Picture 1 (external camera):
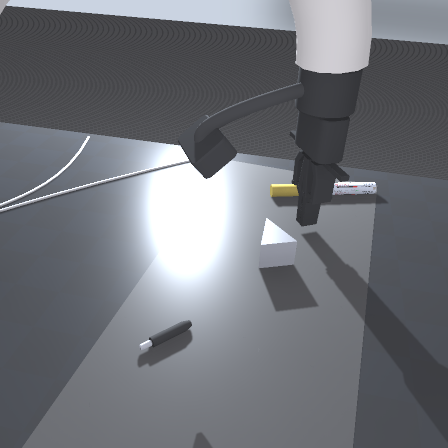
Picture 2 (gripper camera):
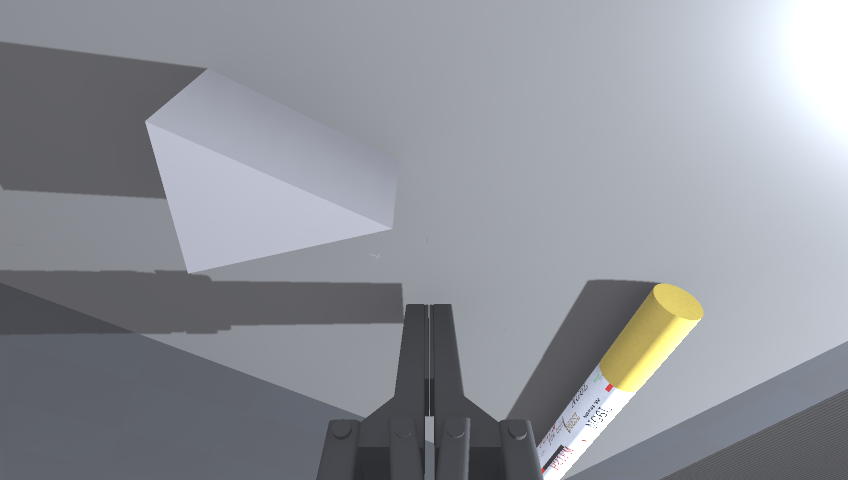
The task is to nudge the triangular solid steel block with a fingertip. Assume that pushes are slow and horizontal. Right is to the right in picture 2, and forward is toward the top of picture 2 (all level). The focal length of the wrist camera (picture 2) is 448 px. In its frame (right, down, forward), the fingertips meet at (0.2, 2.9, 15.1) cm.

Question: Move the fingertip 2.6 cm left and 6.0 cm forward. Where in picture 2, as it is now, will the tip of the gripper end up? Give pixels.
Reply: (328, 167)

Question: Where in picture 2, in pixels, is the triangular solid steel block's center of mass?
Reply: (265, 177)

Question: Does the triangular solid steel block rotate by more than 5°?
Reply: Yes

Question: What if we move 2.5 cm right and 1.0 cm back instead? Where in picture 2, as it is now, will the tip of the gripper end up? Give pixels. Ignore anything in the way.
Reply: (500, 343)

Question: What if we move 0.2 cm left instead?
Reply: (422, 324)

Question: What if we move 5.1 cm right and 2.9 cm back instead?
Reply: (563, 376)

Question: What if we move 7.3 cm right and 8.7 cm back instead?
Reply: (586, 451)

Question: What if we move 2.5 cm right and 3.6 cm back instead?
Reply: (492, 387)

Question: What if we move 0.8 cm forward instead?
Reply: (429, 308)

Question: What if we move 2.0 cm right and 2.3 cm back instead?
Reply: (483, 365)
